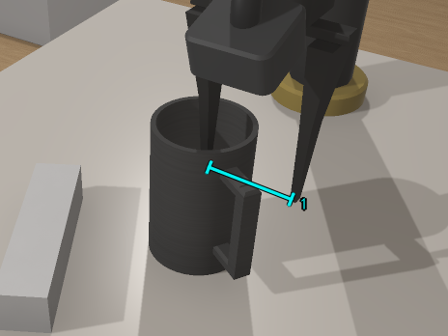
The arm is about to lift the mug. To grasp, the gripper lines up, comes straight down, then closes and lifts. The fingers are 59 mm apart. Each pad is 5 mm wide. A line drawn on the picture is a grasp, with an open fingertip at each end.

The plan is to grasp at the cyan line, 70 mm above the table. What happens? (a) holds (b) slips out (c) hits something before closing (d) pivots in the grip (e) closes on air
a
